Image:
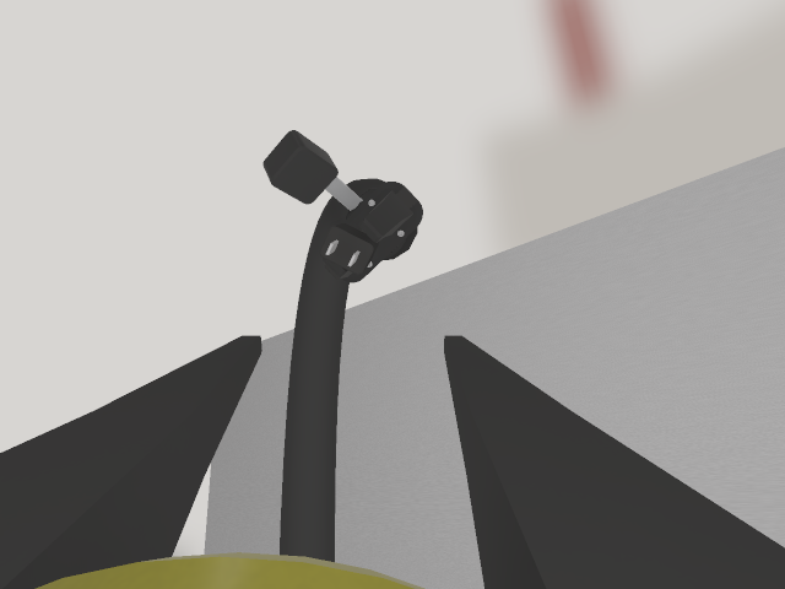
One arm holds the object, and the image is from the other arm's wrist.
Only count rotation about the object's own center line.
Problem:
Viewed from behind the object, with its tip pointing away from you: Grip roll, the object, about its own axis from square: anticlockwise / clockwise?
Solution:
clockwise
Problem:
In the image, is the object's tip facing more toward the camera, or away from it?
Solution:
toward
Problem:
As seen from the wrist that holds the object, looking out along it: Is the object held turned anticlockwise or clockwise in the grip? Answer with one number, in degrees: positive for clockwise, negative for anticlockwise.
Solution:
20
